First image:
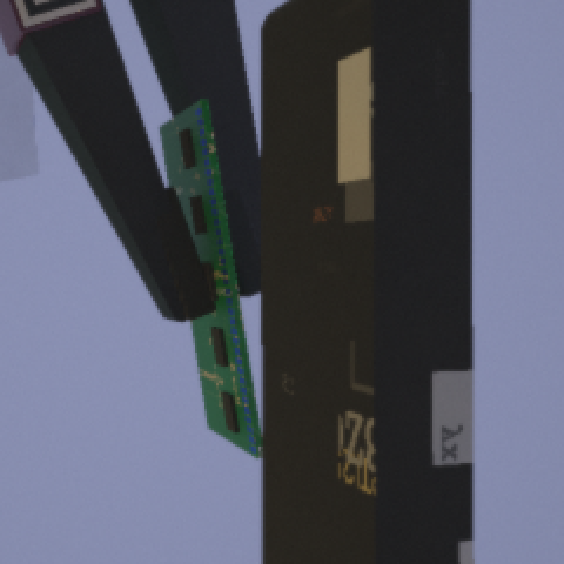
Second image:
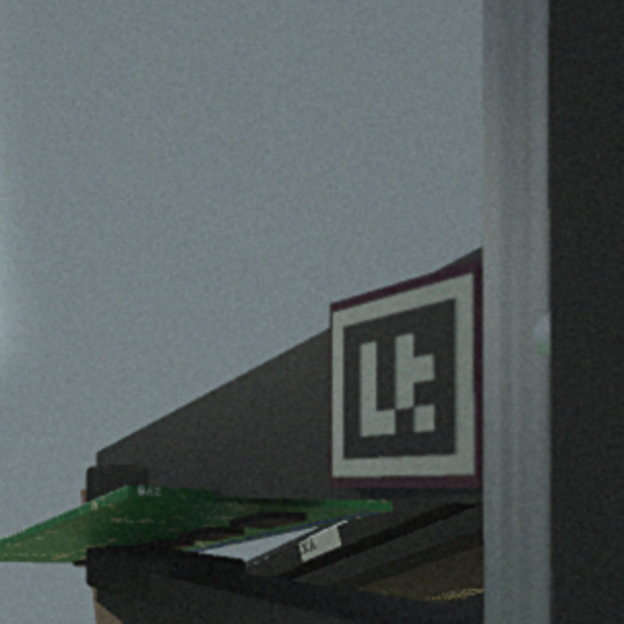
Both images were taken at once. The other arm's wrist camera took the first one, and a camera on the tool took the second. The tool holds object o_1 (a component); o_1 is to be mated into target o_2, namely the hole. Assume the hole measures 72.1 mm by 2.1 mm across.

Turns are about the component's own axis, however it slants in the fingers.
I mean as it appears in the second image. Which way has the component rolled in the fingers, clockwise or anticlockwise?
Anticlockwise
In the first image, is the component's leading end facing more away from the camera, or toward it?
Toward
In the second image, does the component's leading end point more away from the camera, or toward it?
Away
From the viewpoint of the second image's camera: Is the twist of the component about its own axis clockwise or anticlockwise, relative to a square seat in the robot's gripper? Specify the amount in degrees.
Anticlockwise, 11°
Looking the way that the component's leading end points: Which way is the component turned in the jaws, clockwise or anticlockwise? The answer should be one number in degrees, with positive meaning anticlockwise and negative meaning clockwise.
11
